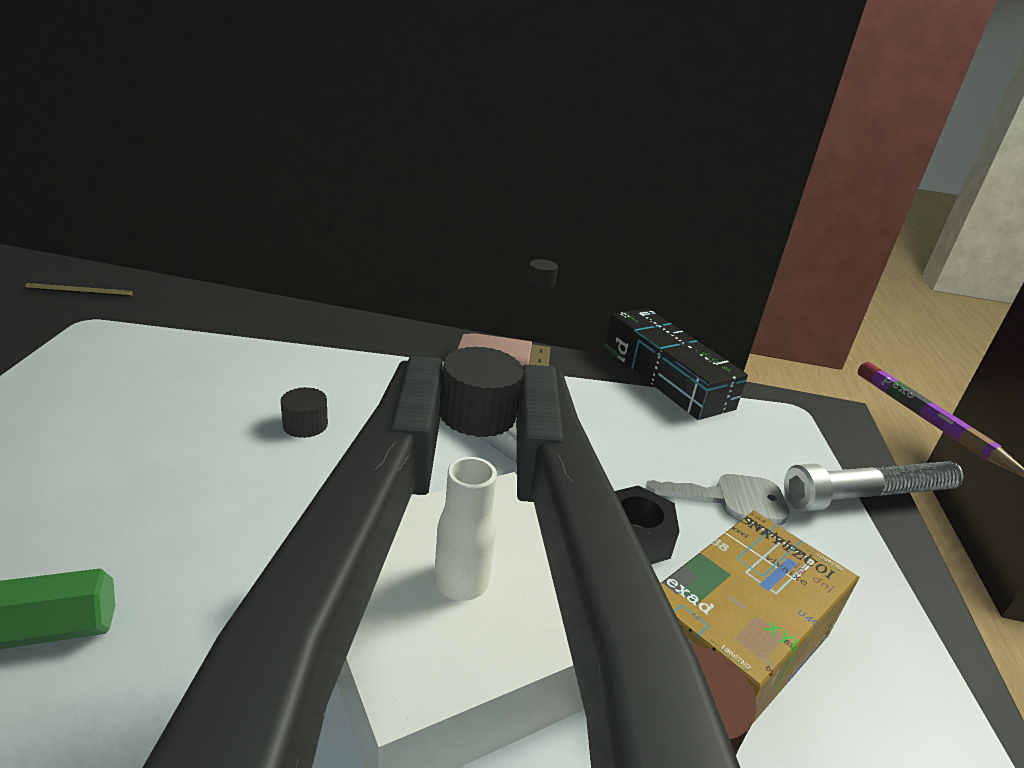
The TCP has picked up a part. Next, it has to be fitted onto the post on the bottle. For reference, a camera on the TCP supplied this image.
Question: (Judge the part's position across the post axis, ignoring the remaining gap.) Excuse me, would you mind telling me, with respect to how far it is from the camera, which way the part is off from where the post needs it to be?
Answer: Too near the camera

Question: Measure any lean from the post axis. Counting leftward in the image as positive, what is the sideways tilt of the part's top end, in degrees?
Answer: -2°
